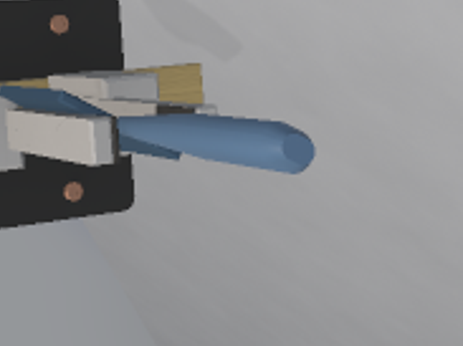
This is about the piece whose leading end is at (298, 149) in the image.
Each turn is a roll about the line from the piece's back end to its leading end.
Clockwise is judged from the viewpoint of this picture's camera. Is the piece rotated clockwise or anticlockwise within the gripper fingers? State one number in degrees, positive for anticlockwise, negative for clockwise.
-30.5
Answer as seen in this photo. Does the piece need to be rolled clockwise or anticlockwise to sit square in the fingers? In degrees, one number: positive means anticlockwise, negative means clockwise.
30.5
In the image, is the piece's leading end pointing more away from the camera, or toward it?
toward
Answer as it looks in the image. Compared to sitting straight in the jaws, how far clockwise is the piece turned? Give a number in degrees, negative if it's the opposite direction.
30.5
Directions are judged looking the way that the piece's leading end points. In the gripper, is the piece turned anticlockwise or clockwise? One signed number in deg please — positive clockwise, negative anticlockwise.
-30.5
